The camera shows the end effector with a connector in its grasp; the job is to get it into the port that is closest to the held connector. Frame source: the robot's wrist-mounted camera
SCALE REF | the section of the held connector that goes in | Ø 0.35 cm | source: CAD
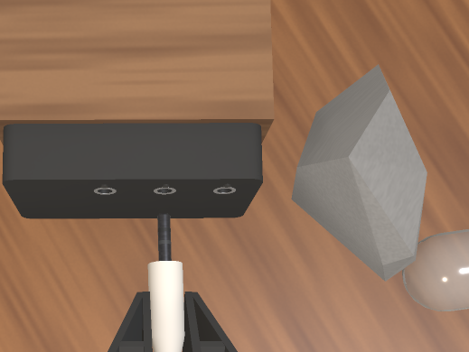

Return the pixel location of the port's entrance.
(164, 190)
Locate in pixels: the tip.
(163, 214)
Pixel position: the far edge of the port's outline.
(164, 193)
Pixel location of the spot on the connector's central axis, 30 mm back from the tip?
(166, 322)
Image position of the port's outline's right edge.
(172, 190)
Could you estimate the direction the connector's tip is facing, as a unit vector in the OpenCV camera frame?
[-0.02, -0.99, 0.13]
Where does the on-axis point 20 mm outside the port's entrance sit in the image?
(165, 261)
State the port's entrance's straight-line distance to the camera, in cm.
19.3 cm
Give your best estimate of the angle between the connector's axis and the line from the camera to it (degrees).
74.6°
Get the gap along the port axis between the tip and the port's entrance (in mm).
6.7 mm
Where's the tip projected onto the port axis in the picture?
(165, 214)
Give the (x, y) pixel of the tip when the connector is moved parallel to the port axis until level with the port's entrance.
(163, 190)
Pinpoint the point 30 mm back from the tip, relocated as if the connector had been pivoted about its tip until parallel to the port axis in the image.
(164, 322)
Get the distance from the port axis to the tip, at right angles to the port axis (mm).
0.7 mm
